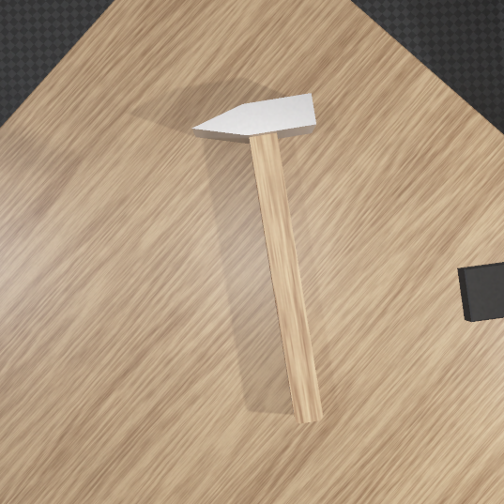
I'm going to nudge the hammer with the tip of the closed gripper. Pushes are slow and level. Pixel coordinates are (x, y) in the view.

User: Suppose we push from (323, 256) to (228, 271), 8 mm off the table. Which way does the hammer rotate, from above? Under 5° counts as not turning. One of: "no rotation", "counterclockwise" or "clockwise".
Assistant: clockwise
